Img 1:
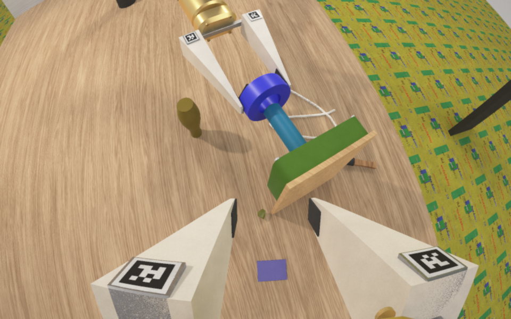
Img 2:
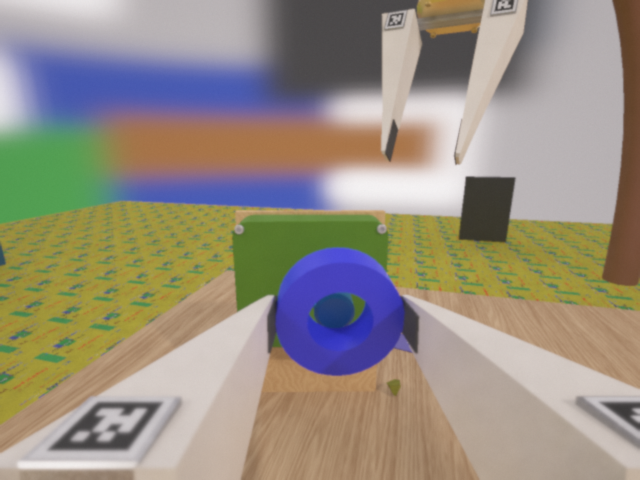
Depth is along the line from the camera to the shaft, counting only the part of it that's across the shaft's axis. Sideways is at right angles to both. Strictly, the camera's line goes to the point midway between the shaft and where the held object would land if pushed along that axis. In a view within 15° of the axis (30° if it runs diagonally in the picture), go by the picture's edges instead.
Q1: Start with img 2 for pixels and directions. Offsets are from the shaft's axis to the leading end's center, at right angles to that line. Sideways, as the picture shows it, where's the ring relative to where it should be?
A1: Too far right
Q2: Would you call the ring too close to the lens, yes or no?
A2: Yes
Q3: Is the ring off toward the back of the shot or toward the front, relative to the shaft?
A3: Toward the front
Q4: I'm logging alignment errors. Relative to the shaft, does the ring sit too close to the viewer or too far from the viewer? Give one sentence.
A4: It sits too close to the viewer.
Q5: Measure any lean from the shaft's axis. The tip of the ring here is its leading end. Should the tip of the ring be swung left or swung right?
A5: It should be swung right.
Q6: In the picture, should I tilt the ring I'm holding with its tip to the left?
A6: No
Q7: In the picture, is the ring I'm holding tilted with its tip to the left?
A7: Yes
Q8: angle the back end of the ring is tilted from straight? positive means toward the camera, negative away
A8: -3°
